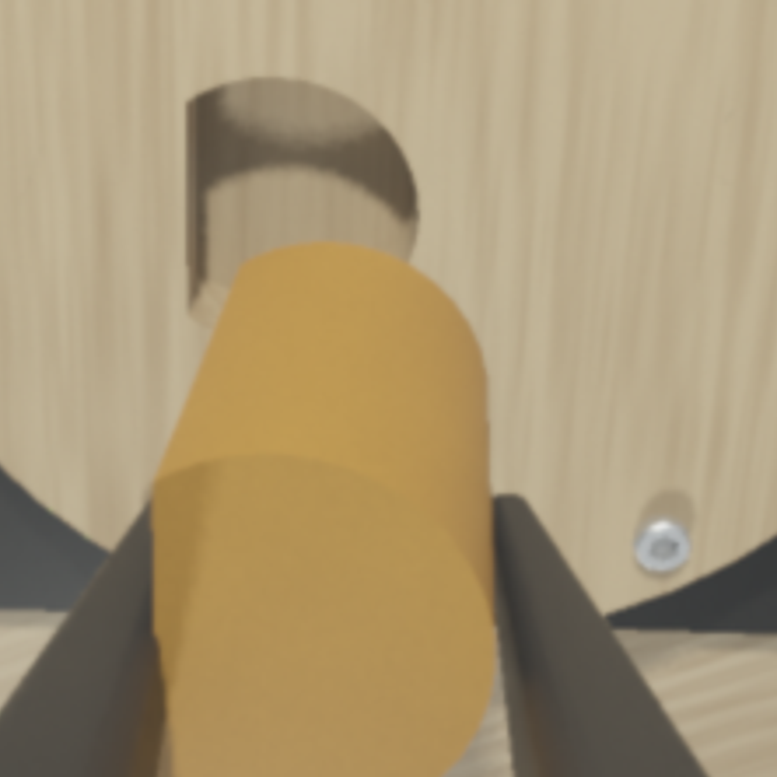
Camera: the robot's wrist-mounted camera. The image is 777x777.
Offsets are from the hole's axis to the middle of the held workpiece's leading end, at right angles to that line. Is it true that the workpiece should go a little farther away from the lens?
No
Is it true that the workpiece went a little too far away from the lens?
Yes
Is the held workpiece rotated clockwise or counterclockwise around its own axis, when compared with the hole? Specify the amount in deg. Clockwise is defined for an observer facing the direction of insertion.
Counterclockwise, 1 deg
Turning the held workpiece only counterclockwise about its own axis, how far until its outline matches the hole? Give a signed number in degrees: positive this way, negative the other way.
-1
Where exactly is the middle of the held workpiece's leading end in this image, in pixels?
[329, 390]
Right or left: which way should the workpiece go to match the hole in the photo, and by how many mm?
Left, 7 mm
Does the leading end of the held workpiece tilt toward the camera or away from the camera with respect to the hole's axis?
Away
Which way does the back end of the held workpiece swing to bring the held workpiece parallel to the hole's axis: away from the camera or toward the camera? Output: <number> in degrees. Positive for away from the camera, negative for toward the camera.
5
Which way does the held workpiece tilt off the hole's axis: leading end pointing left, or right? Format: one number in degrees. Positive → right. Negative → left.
5
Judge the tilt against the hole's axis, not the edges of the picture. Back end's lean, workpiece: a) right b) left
b
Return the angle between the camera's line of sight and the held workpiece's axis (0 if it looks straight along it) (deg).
27 deg
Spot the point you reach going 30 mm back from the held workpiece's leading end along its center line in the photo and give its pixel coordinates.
[290, 585]
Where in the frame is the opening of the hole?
[272, 214]
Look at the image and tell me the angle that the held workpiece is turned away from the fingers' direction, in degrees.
7 deg
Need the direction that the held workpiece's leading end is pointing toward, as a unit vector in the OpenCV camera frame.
[0.09, -0.26, 0.96]
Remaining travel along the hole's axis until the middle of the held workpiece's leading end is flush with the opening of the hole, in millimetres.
22 mm
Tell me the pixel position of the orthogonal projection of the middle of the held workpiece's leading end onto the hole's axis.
[259, 319]
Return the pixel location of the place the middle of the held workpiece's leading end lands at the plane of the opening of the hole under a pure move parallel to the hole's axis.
[332, 277]
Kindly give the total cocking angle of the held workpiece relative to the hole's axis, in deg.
7 deg
